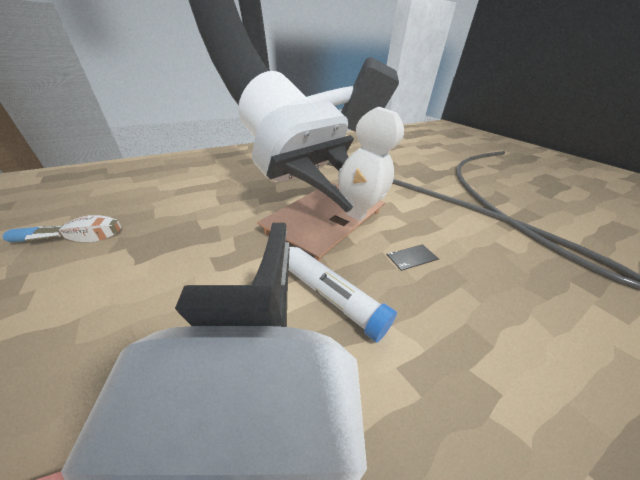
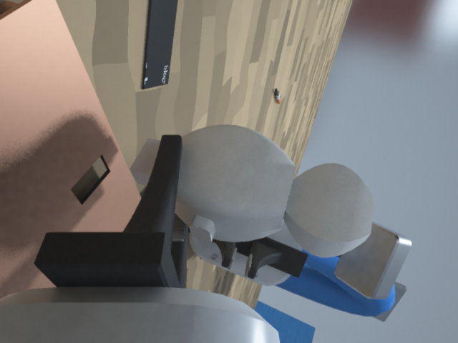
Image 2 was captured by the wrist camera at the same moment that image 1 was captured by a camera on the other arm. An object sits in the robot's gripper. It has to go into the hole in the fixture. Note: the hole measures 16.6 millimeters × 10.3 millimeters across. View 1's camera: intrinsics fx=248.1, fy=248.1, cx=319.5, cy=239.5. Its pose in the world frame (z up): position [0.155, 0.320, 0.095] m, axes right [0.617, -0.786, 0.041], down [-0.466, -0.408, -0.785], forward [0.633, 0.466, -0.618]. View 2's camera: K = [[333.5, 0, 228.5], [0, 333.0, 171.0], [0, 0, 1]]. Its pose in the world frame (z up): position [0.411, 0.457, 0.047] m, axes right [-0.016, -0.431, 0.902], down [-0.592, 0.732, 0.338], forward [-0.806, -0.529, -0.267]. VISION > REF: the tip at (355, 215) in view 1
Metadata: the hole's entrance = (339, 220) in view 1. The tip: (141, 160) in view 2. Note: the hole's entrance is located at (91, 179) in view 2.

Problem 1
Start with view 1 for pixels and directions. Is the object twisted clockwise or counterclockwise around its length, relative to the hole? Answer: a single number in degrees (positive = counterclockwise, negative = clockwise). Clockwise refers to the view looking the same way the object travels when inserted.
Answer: 2

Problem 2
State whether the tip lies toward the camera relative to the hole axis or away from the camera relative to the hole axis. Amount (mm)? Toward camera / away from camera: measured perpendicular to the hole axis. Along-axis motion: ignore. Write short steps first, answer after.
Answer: View 1: tip at (355, 215), hole at (339, 220)
View 2: tip at (141, 160), hole at (91, 179)
Let g be the gap along the axis, d the offset away from view 1's camera, and s the offset to the right in view 1
s ≈ 13.1 mm
In view 1 it looks 5.7 mm out along the axis: 0.84 g + 0.55 d - 0.02 s = 5.7
In view 2 it looks 12.4 mm out along the axis: 0.81 g - 0.58 d - 0.07 s = 12.4
Solving: g = 11.6 mm, d = -6.8 mm
Answer: Toward, 6.8 mm

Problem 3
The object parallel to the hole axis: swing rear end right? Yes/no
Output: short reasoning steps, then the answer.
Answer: Tip at (355, 215)
50 mm back along its center line: (371, 158)
If it were straight, that would be at (364, 156)
The difference has a component of 7.8 px right
At about 1.42 px/mm, that's 7.8 / 1.42 = 5.5 mm
Its rear end leans asin(5.5 / 50) = 6° that way, so its tip points left
Answer: No

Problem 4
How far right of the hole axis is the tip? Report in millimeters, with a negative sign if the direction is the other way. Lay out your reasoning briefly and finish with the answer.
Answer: Tip at (355, 215), hole at (339, 220)
Gap along the axis ≈ 11.6 mm
Pushed straight in, it lands at (353, 226)
Its miss has a component of 14.9 px right
Scale that way ≈ 1.14 px/mm
Offset = 14.9 / 1.14 = 13.1 mm
Answer: 13.1

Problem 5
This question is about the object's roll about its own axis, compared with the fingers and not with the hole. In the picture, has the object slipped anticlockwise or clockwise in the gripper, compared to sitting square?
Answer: anticlockwise

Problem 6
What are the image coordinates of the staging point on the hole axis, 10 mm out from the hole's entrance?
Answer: (340, 211)

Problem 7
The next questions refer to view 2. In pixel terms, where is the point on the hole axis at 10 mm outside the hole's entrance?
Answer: (114, 189)

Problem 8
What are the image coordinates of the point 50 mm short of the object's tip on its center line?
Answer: (273, 194)

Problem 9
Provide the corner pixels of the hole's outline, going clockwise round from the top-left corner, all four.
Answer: (101, 154), (110, 171), (81, 205), (70, 189)

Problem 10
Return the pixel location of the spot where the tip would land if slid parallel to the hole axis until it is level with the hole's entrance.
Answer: (116, 150)

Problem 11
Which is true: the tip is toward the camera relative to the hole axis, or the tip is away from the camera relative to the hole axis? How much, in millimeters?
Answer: Away, 6.0 mm

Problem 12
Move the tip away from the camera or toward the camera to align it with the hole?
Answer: Toward

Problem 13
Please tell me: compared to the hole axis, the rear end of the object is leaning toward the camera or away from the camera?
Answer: Away

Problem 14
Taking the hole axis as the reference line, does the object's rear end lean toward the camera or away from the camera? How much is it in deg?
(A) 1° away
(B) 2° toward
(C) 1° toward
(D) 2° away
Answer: D

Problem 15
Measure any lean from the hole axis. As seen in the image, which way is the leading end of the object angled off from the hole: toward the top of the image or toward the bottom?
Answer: bottom

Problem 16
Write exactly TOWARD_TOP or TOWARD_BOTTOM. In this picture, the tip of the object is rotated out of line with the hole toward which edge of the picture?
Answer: TOWARD_BOTTOM
